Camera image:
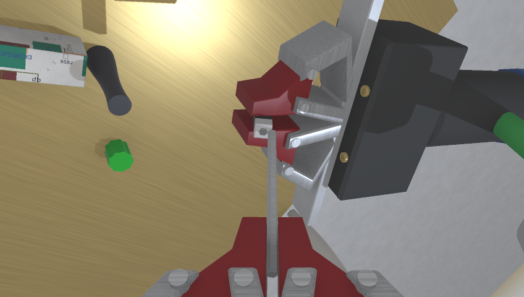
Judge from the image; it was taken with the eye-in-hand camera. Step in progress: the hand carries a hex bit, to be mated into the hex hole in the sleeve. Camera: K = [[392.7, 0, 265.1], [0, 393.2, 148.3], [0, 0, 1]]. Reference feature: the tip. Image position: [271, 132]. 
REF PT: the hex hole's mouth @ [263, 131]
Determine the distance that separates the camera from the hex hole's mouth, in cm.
15.9 cm
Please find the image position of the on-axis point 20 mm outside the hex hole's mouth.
[264, 158]
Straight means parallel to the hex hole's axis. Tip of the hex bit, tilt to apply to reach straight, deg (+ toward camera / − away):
-5.6°
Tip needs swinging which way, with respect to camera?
Away from the camera.
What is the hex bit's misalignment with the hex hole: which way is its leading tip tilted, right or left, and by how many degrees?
Right, 3.0 degrees
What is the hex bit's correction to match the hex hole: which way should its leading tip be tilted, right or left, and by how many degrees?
Left, 3.0 degrees
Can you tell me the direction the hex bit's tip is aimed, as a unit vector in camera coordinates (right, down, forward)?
[0.01, -0.61, 0.79]
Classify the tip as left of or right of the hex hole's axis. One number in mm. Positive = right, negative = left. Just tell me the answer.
+3.5
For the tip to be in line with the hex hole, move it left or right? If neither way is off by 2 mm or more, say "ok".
left
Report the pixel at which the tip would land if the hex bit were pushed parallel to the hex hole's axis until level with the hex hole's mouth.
[271, 132]
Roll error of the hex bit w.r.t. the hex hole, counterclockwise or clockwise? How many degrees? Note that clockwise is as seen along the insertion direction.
Can't tell exactly from this view: somewhere between 35.0° clockwise and 4.0° clockwise. I'd look again from closer, or from another side.
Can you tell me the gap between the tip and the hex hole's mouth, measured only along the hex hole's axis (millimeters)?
0.3 mm
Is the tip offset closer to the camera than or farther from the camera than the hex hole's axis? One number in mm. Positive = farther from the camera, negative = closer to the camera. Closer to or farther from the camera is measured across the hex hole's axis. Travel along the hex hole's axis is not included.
+0.6
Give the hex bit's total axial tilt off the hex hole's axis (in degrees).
6.4°
